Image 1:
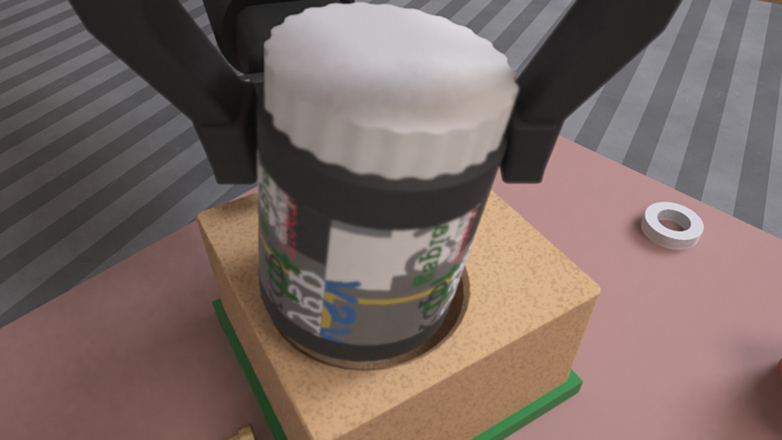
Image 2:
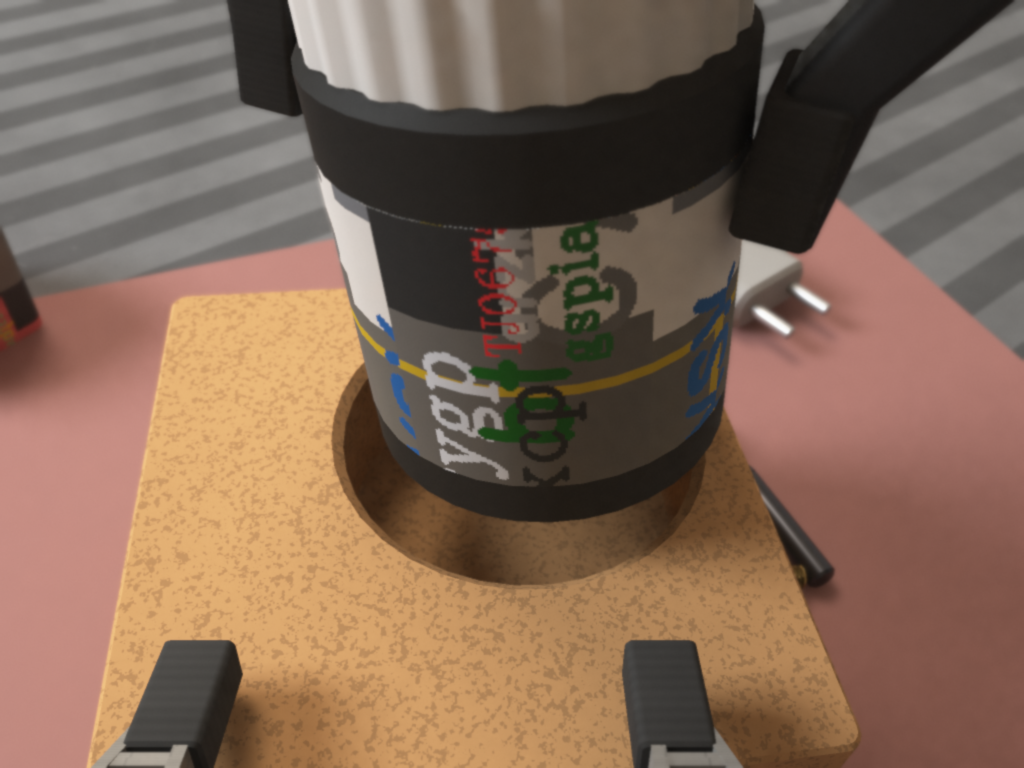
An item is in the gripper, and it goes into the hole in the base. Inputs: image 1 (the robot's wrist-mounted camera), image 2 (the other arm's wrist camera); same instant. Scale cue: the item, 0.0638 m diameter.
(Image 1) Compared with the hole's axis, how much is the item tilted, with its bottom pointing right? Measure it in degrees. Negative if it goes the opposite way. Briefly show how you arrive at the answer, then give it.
Bottom at (356, 282)
50 mm back along its center line: (375, 166)
If it were straight, that would be at (349, 163)
The difference has a component of 26.3 px right
At about 3.62 px/mm, that's 26.3 / 3.62 = 7.3 mm
Its rear end leans asin(7.3 / 50) = 8° that way, so its bottom points left
Answer: -8
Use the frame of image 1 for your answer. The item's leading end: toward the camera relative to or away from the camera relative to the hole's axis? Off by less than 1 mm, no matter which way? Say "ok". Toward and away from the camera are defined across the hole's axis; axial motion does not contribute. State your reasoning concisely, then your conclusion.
Image 1: bottom at (356, 282), hole at (368, 282)
Image 2: bottom at (549, 396), hole at (520, 426)
Let g be the gap along the axis, d the offset away from image 1's camera, and s the offset to the right in image 1
s ≈ -4.1 mm
In image 1 it looks 0.2 mm out along the axis: 0.66 g + 0.76 d + 0.01 s = 0.2
In image 2 it looks 6.2 mm out along the axis: 0.67 g - 0.72 d + 0.18 s = 6.2
Solving: g = 5.5 mm, d = -4.5 mm
Answer: Toward
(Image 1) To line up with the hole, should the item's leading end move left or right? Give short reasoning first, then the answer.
Bottom at (356, 282), hole at (368, 282)
Gap along the axis ≈ 5.5 mm
Pushed straight in, it lands at (356, 293)
Its miss has a component of 11.9 px left
Scale that way ≈ 2.9 px/mm
Offset = 11.9 / 2.9 = 4.1 mm
Answer: Right
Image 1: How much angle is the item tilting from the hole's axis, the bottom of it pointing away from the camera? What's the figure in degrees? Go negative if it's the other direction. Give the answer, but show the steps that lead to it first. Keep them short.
If it were straight, the item would be seen about 41° from end-on
It's seen about 40° from end-on
Its rear end leans 41 - 40 = 1° toward the camera, so its bottom points away from the camera
Answer: 1
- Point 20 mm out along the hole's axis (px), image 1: (366, 241)
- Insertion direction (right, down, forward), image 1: [0.00, 0.73, 0.68]
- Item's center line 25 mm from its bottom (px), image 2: (542, 288)
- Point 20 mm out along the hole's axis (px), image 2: (526, 350)
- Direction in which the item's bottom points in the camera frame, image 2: [0.08, 0.74, 0.66]
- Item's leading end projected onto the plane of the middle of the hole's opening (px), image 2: (547, 416)
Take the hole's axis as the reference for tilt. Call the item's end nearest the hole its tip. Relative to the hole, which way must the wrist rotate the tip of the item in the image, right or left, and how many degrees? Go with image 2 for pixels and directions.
Left, 8 degrees
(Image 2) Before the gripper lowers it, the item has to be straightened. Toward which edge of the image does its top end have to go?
Right
